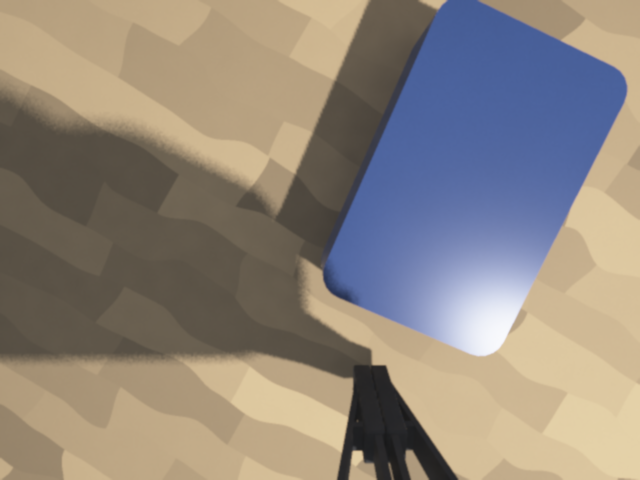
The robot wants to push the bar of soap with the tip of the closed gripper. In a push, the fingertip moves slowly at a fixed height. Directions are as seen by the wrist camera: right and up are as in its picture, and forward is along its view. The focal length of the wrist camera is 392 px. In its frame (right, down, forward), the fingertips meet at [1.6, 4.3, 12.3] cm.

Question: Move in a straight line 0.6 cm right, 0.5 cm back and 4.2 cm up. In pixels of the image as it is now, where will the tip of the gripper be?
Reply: [391, 245]

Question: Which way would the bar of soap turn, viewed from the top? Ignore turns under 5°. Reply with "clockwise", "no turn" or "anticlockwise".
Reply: clockwise

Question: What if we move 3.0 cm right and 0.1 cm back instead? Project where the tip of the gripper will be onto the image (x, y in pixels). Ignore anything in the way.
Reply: [464, 378]
